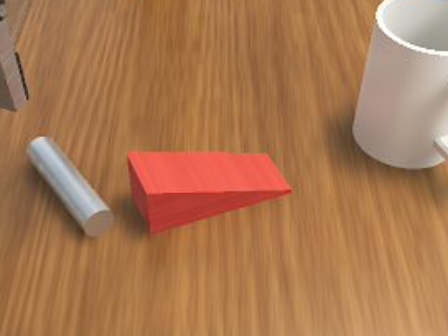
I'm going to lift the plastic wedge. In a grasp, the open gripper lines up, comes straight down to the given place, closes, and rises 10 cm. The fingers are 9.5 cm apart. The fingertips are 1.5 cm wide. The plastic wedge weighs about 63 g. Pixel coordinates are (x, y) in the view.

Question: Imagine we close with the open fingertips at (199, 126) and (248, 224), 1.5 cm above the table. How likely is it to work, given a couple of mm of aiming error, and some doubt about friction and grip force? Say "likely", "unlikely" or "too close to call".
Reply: too close to call
